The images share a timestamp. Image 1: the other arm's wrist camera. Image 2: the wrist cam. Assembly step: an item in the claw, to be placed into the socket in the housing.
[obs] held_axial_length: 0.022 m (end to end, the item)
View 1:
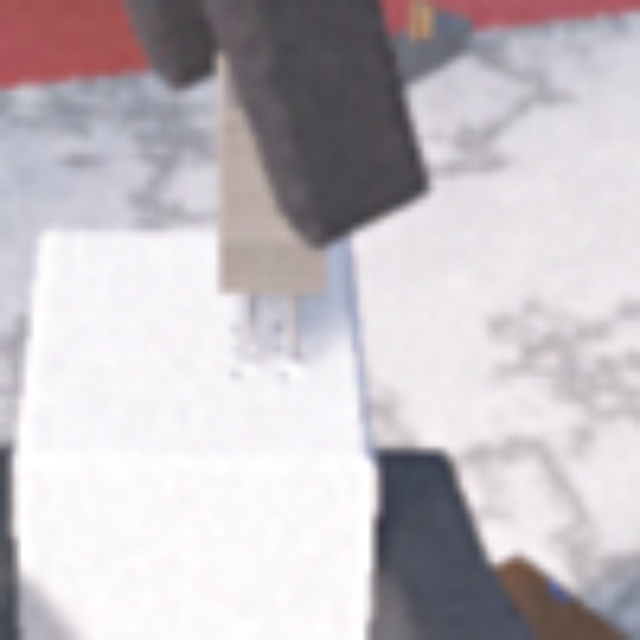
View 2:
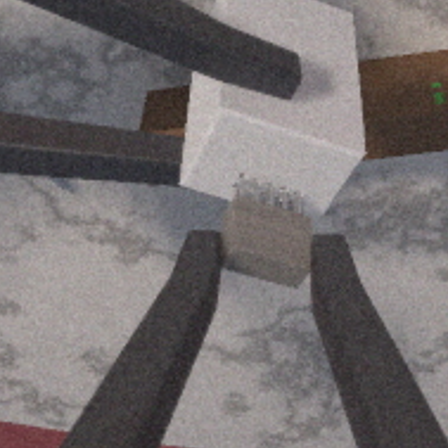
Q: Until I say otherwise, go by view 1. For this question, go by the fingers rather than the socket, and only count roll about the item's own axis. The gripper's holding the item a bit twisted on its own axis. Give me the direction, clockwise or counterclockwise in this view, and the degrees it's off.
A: Clockwise, 22°
